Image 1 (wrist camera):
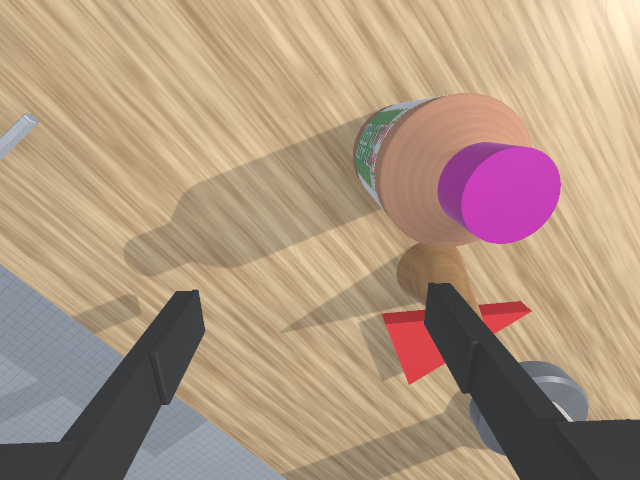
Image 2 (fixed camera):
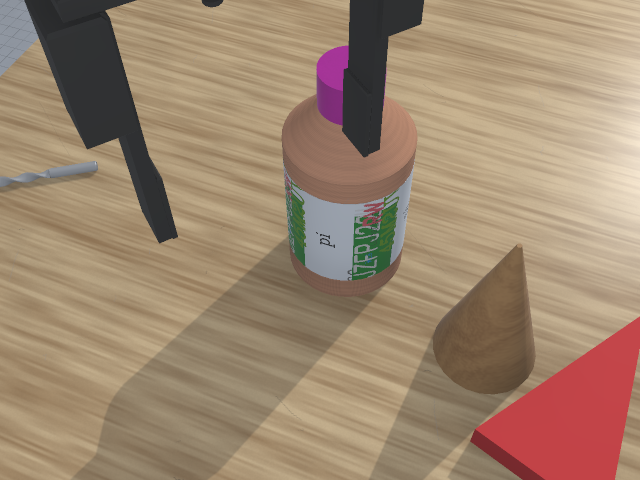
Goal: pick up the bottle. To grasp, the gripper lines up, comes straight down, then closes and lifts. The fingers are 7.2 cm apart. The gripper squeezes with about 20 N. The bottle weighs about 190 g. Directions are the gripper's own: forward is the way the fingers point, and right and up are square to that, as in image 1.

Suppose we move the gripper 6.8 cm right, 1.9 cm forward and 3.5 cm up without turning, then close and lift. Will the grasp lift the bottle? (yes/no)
yes
